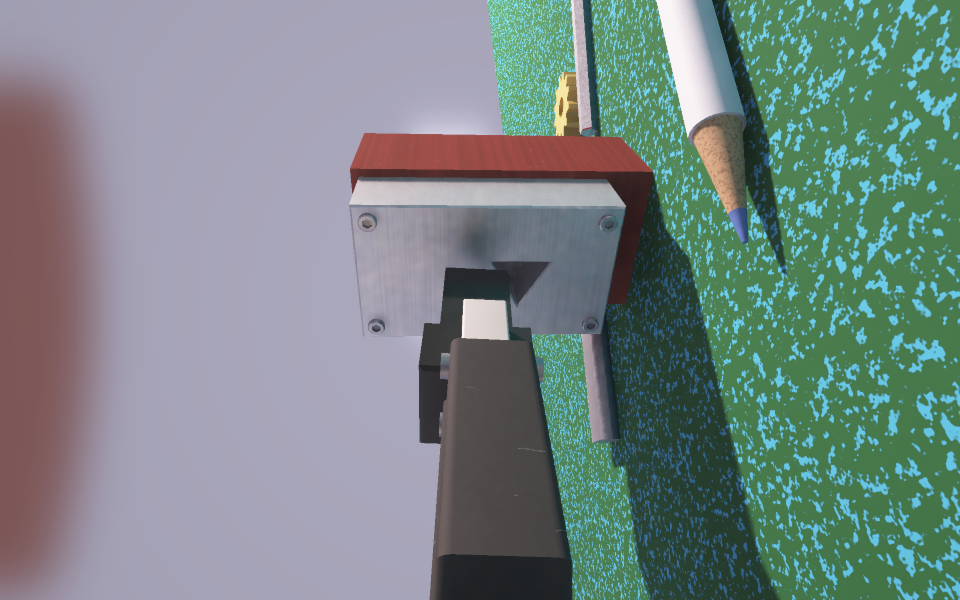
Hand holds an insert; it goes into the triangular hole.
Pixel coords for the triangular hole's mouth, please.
(519, 277)

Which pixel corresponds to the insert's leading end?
(475, 282)

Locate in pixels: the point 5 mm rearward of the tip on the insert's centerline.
(475, 291)

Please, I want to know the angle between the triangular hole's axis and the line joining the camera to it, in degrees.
32 deg

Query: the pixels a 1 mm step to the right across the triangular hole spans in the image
2.9

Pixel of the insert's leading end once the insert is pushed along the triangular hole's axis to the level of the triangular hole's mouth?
(474, 266)

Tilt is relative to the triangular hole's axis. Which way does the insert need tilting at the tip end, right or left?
Left

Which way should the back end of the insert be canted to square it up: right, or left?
It should be canted right.

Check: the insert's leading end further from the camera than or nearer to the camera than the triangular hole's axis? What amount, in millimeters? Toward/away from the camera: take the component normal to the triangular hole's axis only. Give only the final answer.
nearer, 7.5 mm

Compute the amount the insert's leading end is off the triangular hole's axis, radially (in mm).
16.8 mm
